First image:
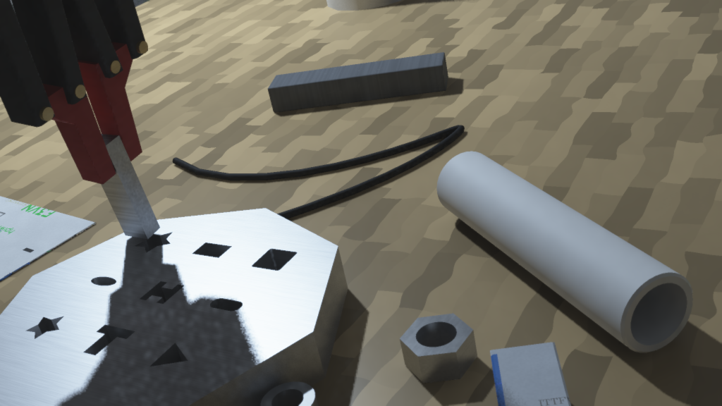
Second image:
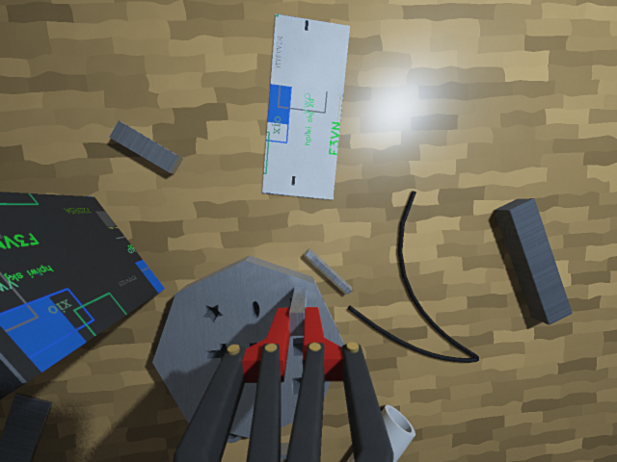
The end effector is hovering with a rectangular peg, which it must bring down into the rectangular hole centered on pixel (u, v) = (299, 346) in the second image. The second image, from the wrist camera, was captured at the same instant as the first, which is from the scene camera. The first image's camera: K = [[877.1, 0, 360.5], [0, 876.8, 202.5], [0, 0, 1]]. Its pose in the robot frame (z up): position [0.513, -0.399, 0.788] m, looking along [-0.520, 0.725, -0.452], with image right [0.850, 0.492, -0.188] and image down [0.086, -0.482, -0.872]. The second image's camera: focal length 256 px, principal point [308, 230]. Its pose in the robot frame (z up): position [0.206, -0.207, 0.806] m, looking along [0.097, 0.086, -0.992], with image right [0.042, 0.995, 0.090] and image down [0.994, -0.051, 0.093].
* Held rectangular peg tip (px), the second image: [300, 295]
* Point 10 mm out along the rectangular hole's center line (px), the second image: [300, 355]
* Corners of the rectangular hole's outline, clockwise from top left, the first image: [191, 253], [205, 242], [232, 246], [218, 257]
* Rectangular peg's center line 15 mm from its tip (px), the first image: [128, 200]
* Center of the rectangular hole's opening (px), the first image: [211, 250]
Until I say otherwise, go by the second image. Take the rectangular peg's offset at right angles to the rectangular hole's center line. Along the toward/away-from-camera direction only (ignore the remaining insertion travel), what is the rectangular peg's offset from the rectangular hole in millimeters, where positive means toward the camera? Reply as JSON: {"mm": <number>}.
{"mm": 36}
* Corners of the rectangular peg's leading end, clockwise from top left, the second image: [294, 286], [306, 286], [306, 304], [295, 304]
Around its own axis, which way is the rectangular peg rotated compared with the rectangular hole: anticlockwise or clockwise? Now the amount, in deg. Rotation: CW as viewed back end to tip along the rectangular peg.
1° clockwise
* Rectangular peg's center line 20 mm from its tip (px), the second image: [299, 307]
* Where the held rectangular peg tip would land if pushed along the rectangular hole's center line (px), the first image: [144, 235]
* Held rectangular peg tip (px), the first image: [142, 231]
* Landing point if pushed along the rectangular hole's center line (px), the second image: [300, 294]
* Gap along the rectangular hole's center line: 2 mm
